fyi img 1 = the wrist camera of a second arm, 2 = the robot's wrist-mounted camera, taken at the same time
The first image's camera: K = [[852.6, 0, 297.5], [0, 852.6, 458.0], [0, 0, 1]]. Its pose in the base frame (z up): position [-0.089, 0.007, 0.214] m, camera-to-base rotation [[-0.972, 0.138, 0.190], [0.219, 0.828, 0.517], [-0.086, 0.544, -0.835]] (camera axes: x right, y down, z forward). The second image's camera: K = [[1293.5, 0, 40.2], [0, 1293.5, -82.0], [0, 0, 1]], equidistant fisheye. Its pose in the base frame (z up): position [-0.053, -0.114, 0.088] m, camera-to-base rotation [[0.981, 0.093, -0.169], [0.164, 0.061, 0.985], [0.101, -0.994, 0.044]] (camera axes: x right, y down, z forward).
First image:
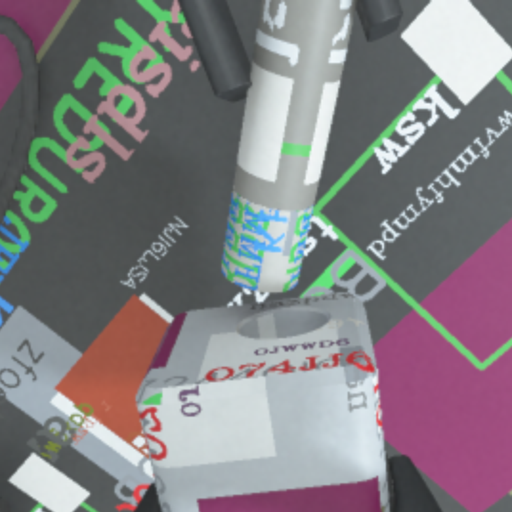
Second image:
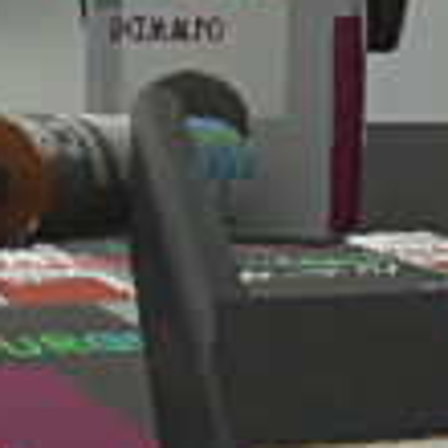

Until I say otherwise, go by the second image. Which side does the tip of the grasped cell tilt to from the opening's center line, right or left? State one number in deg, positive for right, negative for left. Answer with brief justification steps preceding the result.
Tip at [206, 172]
30 mm back along its center line: [92, 177]
If it were straight, that would be at [171, 229]
The difference has a component of 83.5 px left
At about 8.77 px/mm, that's 83.5 / 8.77 = 9.5 mm
Its tail end leans asin(9.5 / 30) = 18° that way, so its tip points right
=> 18

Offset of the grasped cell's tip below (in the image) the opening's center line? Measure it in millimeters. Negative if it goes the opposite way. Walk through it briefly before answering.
Tip at [206, 172], opening at [190, 132]
Gap along the axis ≈ 8.2 mm
Pushed straight in, it lands at [214, 160]
Its miss has a component of 26.4 px down in the image
Scale that way ≈ 7.0 px/mm
Offset = 26.4 / 7.0 = 3.8 mm
=> 3.8

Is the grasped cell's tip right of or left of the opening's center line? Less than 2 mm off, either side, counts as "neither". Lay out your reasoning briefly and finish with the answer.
Tip at [206, 172], opening at [190, 132]
Gap along the axis ≈ 8.2 mm
Pushed straight in, it lands at [214, 160]
Its miss has a component of 24.7 px right
Scale that way ≈ 7.09 px/mm
Offset = 24.7 / 7.09 = 3.5 mm
=> Right

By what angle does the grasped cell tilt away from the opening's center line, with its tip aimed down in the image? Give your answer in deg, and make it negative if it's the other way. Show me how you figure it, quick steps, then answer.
Tip at [206, 172]
30 mm back along its center line: [92, 177]
If it were straight, that would be at [171, 229]
The difference has a component of 43.4 px up in the image
At about 8.6 px/mm, that's 43.4 / 8.6 = 5.0 mm
Its tail end leans asin(5.0 / 30) = 10° that way, so its tip points down in the image
=> 10

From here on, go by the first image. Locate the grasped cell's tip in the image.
[259, 275]

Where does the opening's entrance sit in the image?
[283, 322]

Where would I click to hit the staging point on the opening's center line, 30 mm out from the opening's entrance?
[259, 152]

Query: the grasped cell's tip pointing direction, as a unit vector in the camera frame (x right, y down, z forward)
[-0.19, 0.78, 0.60]

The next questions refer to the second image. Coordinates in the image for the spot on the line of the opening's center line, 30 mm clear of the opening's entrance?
[153, 179]

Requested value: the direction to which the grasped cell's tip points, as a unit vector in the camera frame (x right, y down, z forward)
[0.54, 0.15, 0.83]

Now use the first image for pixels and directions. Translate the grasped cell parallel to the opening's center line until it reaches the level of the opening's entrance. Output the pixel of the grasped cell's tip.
[265, 318]

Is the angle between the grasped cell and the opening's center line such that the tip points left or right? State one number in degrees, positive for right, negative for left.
-18
